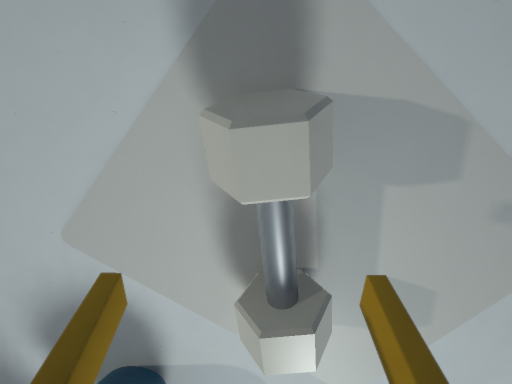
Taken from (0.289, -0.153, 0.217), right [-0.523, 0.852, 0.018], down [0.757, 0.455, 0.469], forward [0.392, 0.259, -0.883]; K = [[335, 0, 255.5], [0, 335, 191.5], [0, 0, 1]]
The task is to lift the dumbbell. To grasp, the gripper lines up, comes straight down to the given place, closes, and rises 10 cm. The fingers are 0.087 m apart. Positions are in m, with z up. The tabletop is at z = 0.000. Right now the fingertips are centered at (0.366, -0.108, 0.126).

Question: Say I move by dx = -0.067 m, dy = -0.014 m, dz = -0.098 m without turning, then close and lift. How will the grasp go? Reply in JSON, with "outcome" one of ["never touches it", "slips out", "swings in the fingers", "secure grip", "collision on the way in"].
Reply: {"outcome": "never touches it"}

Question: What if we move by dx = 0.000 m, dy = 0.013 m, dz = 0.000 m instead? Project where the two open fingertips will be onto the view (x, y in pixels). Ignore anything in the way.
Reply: (157, 302) and (388, 303)

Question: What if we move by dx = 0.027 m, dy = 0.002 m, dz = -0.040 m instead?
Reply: (135, 266) and (308, 268)

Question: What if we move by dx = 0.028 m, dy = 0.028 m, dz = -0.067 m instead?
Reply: (189, 255) and (335, 257)

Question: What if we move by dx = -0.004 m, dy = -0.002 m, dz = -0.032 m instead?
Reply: (148, 229) and (344, 231)
